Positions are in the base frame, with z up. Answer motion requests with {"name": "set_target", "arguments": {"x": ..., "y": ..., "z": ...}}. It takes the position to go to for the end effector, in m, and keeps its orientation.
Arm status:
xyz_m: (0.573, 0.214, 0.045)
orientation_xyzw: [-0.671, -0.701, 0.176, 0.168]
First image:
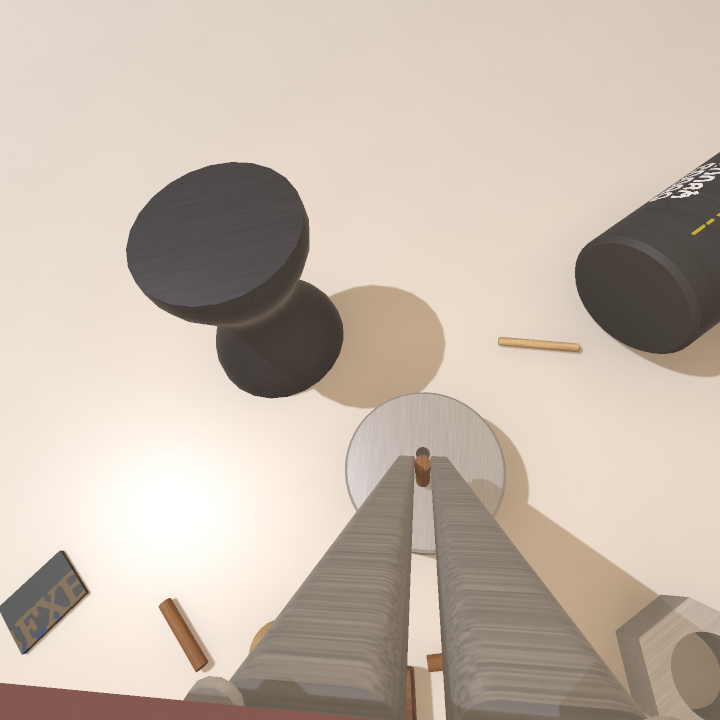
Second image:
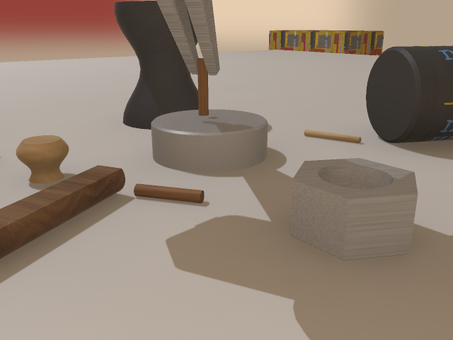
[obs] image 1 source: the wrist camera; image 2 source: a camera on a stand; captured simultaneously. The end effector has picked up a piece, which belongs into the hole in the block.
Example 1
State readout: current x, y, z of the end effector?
(0.573, 0.214, 0.045)
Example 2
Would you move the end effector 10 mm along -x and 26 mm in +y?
{"name": "set_target", "arguments": {"x": 0.563, "y": 0.240, "z": 0.045}}
